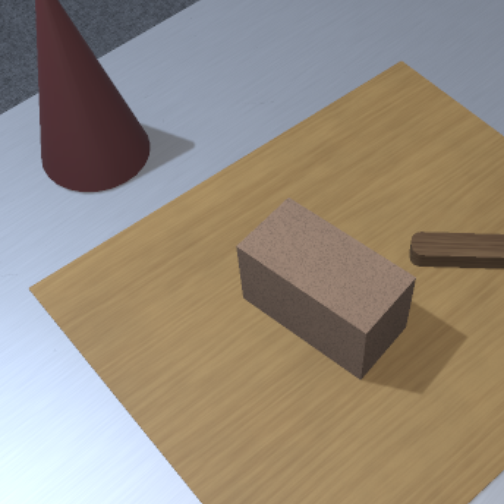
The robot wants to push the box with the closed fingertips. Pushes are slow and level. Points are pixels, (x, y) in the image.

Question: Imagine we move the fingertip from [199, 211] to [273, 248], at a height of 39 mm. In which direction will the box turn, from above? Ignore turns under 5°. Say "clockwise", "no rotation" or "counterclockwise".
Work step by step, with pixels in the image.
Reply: In the image, it goes mostly right.
The center of mass is at [324, 288]. Projected to the push's height, it's at [324, 275].
The push's line passes through the center of mass.
Pushing right, through the center of mass, slides it with almost no turn.
Answer: no rotation
